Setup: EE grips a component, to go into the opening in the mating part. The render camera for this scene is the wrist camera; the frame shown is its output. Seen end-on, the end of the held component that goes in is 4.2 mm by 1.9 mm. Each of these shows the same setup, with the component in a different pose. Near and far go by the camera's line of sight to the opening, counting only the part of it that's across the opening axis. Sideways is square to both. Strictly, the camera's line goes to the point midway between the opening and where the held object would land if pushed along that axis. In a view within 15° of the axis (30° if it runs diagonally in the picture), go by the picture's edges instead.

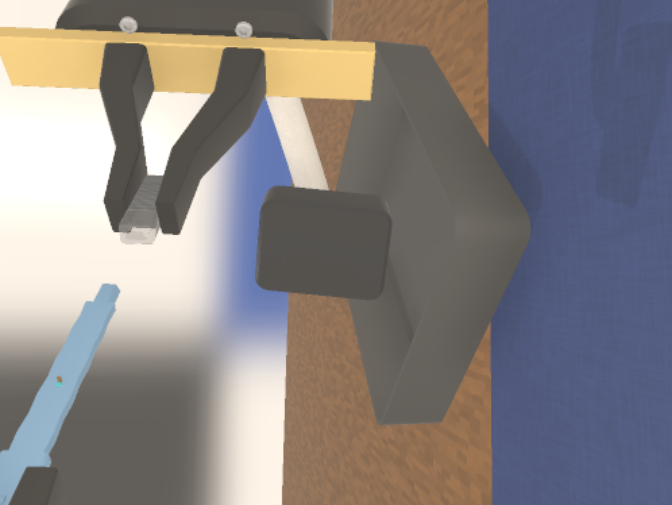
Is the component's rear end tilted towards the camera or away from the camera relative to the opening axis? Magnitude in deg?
0 degrees
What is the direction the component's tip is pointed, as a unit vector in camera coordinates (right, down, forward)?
[0.02, -0.48, 0.88]

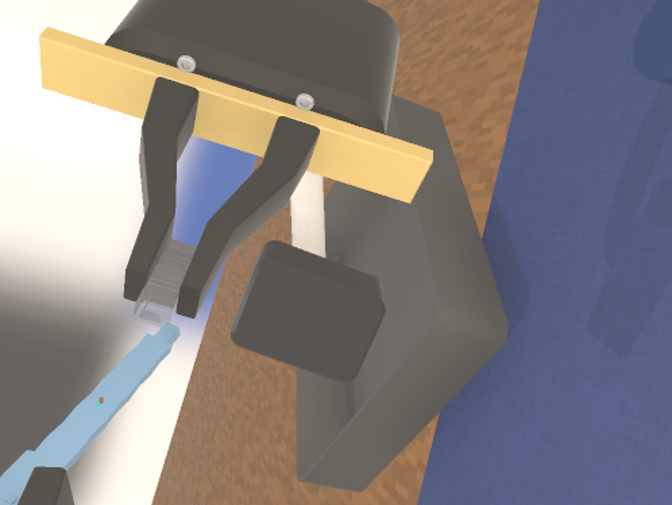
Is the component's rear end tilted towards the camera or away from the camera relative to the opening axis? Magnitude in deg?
towards, 4 degrees
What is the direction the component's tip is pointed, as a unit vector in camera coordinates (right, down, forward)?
[0.25, -0.30, 0.92]

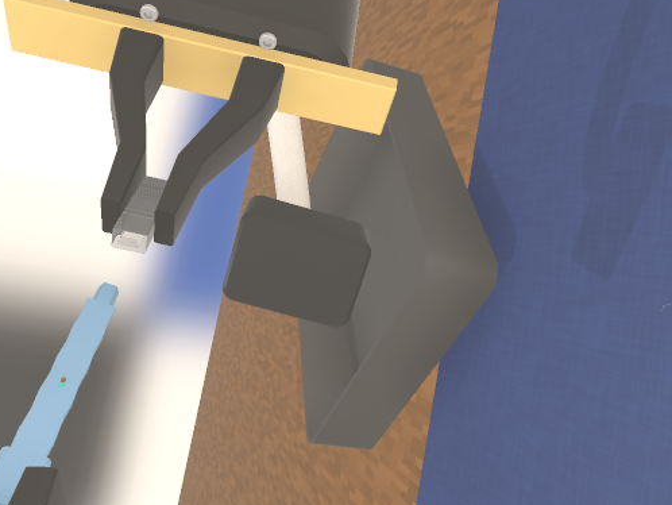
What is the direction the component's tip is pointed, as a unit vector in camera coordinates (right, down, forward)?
[0.02, -0.48, 0.88]

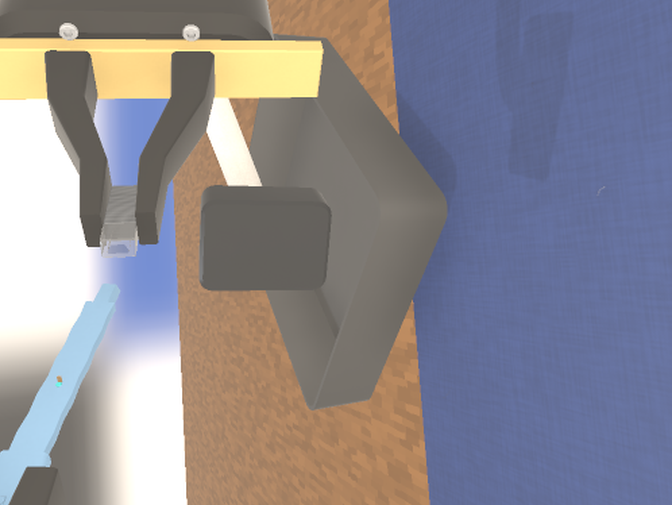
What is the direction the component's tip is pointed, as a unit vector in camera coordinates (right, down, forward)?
[0.02, -0.48, 0.88]

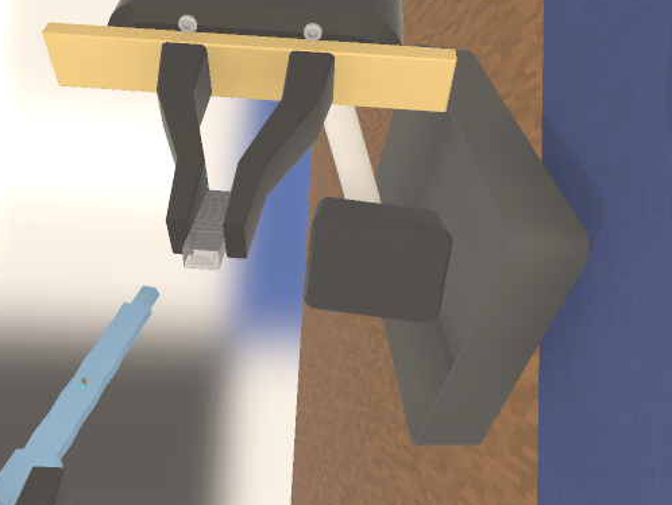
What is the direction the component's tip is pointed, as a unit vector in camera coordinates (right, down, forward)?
[0.17, -0.47, 0.86]

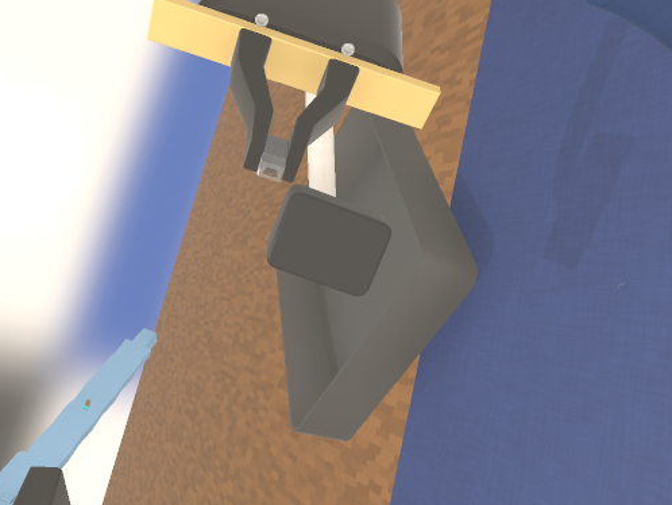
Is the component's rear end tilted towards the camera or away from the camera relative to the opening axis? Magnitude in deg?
towards, 5 degrees
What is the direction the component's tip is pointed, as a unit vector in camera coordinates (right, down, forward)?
[0.15, -0.26, 0.95]

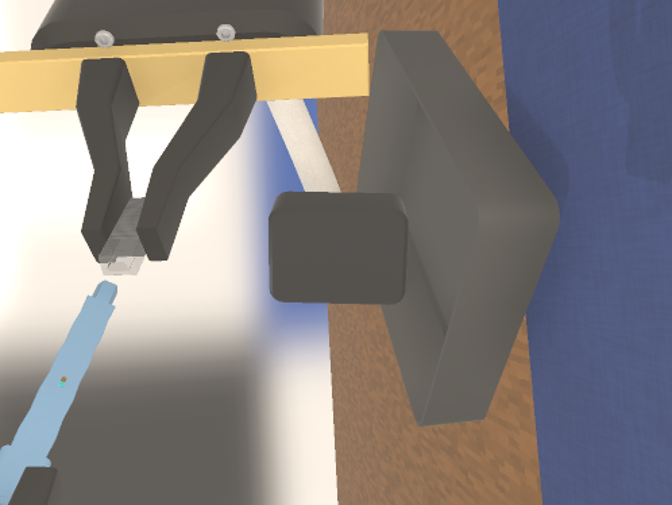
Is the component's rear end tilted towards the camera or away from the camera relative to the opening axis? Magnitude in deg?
0 degrees
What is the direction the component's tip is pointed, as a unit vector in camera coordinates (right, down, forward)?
[0.02, -0.49, 0.87]
